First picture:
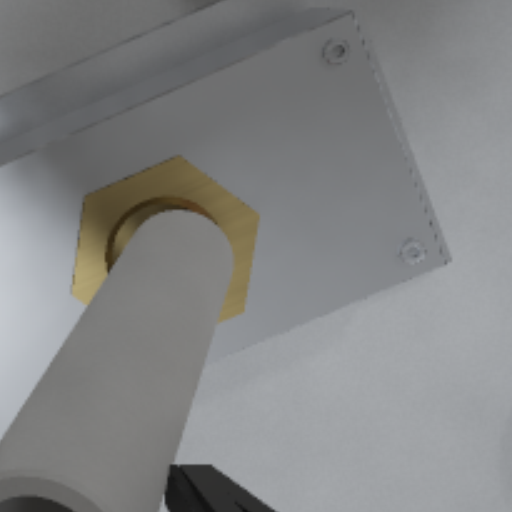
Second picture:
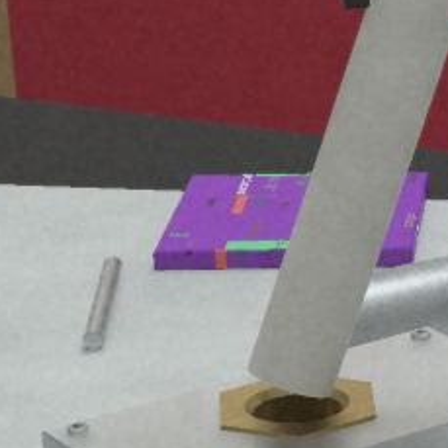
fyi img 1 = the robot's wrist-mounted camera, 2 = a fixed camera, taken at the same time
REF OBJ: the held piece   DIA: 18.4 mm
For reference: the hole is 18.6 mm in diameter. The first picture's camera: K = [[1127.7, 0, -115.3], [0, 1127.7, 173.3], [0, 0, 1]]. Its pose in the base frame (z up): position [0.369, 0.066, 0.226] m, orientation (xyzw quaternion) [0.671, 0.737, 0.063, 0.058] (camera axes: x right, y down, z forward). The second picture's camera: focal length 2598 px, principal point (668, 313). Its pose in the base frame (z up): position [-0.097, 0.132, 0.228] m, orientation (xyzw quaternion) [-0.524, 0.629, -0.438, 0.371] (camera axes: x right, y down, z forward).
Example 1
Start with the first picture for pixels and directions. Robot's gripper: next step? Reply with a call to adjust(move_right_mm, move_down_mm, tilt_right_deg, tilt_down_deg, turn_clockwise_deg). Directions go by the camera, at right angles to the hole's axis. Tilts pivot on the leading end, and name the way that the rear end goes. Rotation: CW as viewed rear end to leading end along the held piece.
adjust(-1.3, 0.5, 22, -3, 0)
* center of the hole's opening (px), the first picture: (165, 255)
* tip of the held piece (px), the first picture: (179, 260)
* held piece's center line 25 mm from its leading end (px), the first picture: (158, 304)
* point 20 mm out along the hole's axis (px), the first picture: (195, 284)
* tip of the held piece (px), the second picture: (289, 380)
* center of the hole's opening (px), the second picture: (297, 403)
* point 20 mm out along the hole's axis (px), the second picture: (291, 313)
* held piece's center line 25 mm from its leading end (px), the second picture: (327, 269)
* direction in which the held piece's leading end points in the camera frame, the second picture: [-0.33, 0.93, 0.17]
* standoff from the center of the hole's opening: 5.4 mm
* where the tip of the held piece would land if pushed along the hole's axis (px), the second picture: (291, 404)
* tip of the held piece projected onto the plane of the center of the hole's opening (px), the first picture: (172, 252)
